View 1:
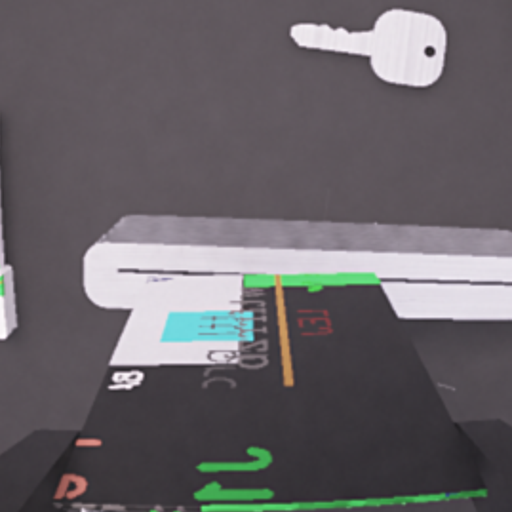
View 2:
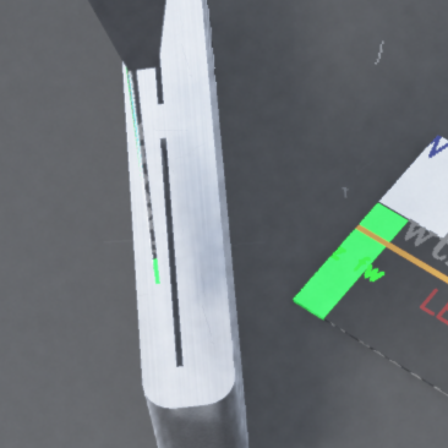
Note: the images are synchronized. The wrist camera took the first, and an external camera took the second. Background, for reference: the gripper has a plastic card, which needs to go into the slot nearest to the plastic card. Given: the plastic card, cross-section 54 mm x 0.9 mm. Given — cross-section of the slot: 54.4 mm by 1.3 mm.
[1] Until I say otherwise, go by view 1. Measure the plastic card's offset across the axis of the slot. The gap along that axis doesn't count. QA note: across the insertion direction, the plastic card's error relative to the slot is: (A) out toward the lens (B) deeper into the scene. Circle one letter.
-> A
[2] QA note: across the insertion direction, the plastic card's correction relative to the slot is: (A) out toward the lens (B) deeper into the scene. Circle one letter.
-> B
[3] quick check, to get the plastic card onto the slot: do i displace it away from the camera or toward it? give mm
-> away from the camera, 4.3 mm
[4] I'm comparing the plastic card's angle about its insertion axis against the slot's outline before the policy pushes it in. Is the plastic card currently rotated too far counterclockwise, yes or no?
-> Yes.
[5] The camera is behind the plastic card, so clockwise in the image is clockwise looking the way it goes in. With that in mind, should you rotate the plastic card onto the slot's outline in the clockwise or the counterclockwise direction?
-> Rotate it in the clockwise direction.
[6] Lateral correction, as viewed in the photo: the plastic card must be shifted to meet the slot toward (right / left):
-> Left
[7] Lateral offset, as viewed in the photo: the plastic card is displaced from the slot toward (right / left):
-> Right
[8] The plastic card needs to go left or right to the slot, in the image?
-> Left
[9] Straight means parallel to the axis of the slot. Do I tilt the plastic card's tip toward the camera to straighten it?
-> No.
